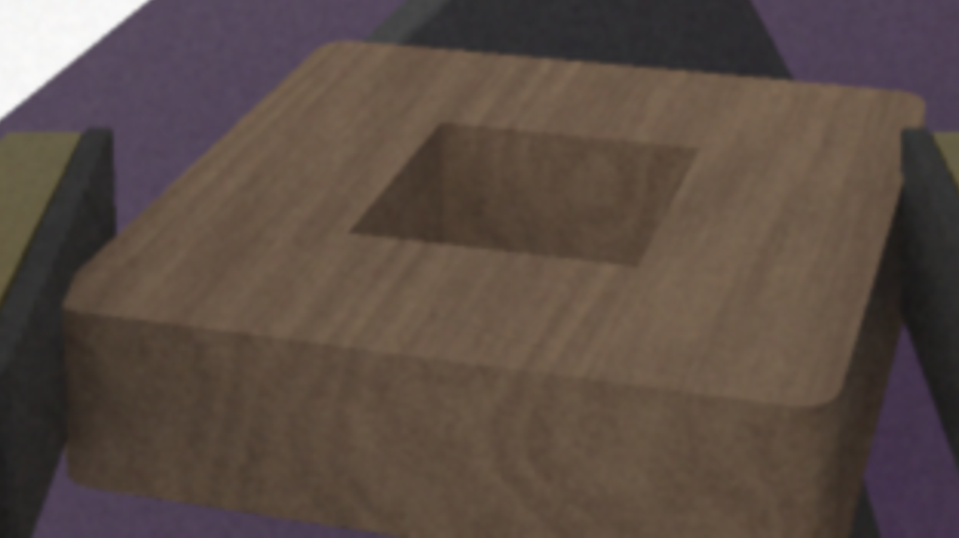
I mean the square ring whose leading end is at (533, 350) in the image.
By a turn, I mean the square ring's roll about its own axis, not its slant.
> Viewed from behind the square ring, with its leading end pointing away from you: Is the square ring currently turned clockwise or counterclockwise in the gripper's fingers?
Clockwise

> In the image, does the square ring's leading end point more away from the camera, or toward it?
Away
